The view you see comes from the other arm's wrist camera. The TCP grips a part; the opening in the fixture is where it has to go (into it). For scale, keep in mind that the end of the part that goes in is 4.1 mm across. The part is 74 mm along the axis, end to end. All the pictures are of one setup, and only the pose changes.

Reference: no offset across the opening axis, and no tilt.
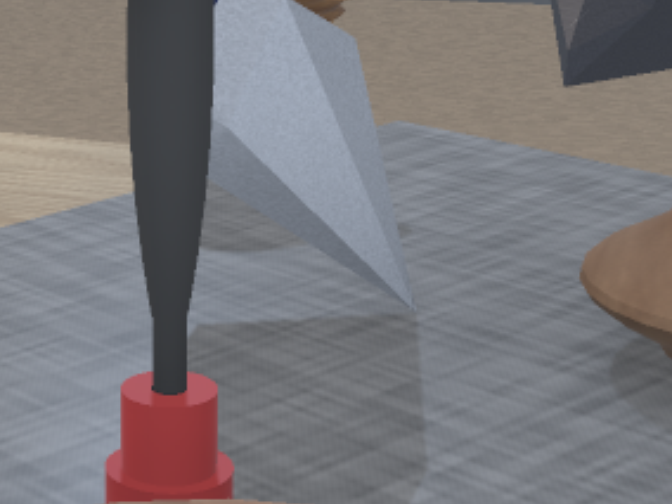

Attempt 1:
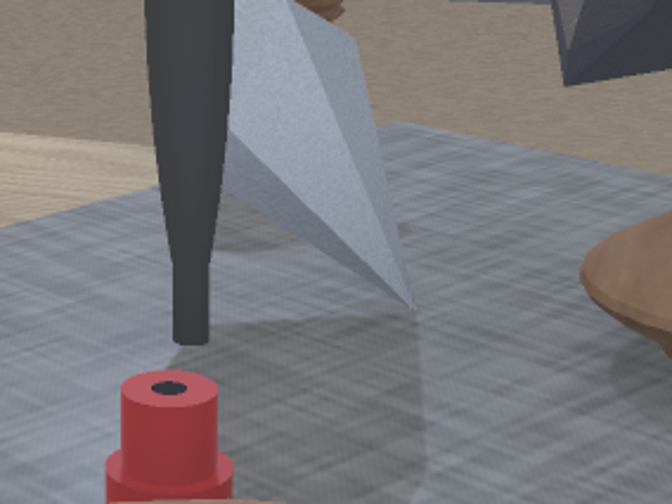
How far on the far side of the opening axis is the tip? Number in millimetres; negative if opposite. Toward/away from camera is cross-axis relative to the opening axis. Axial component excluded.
-9.0
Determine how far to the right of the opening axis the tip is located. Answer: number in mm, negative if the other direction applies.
2.5
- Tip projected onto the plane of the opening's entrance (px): [190, 418]

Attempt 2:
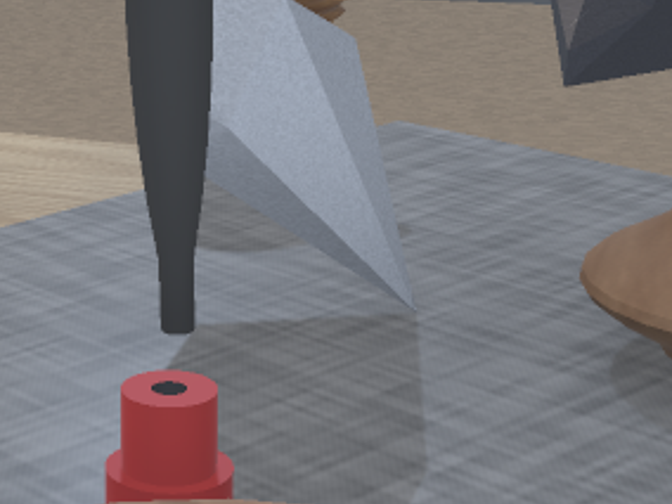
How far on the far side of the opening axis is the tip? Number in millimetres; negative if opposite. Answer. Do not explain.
0.8
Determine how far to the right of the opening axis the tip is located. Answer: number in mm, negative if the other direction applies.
1.0
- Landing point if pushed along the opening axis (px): [177, 385]

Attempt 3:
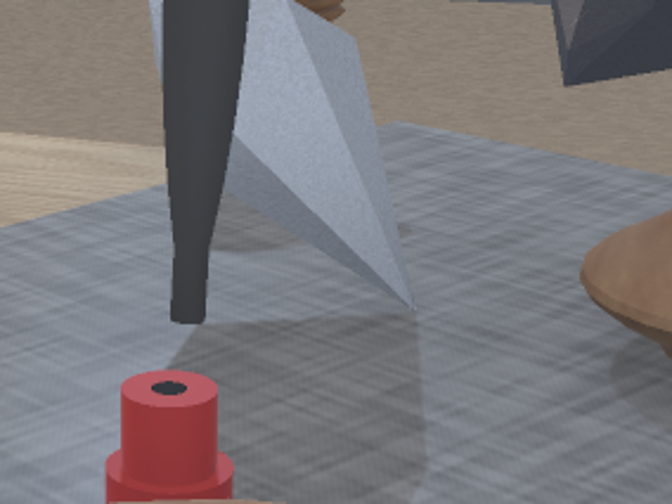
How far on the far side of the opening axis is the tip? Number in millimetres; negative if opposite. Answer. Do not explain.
-1.9
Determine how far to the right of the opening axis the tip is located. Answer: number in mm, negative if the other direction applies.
2.1
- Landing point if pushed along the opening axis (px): [186, 394]

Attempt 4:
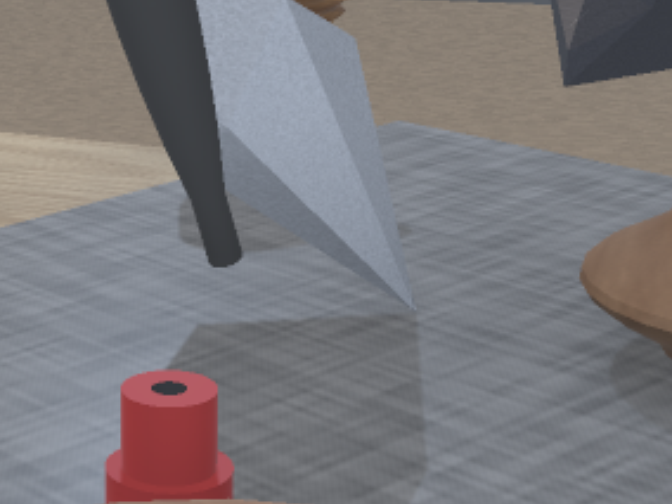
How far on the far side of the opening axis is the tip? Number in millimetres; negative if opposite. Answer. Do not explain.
2.9
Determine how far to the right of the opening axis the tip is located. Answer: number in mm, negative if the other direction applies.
6.6
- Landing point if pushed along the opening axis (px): [224, 380]

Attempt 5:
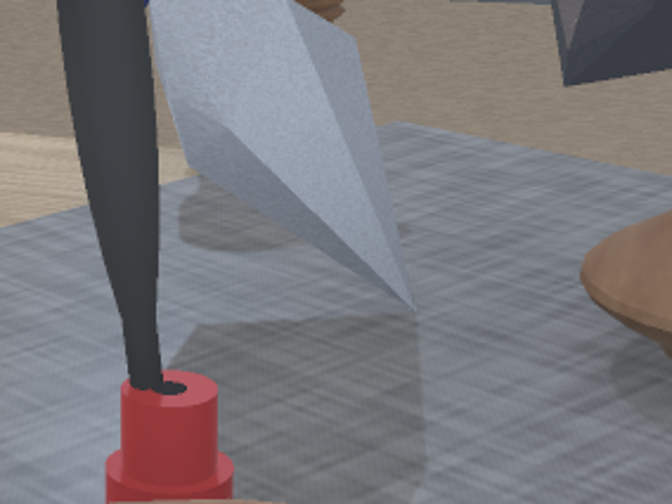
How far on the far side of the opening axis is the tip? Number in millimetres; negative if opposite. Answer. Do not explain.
0.7
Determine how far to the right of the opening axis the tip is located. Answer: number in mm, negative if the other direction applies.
-2.7
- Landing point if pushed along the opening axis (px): [146, 385]

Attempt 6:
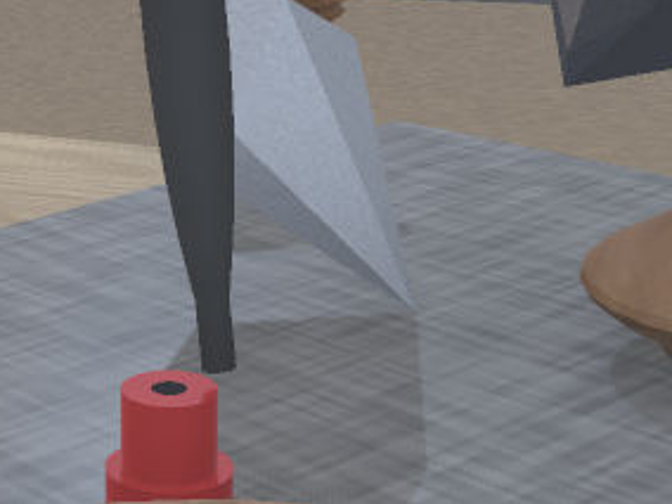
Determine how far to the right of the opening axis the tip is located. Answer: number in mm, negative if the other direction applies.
5.9
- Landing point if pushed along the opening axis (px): [218, 385]

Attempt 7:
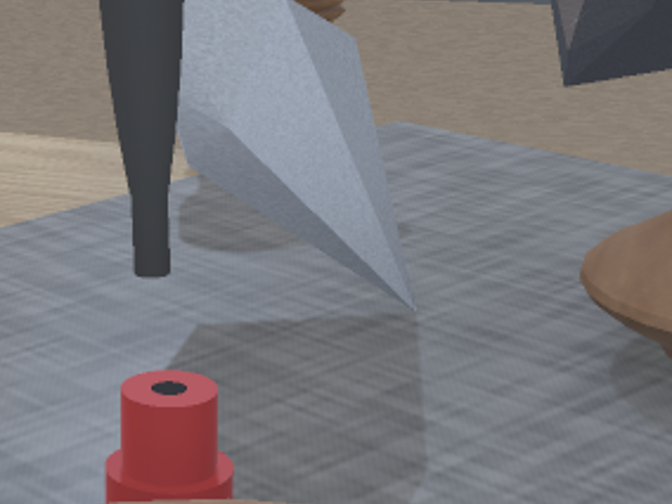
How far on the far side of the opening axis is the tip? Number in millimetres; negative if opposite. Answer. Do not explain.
-7.3
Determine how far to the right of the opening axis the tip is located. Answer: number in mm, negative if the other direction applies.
-2.0
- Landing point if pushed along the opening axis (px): [152, 412]
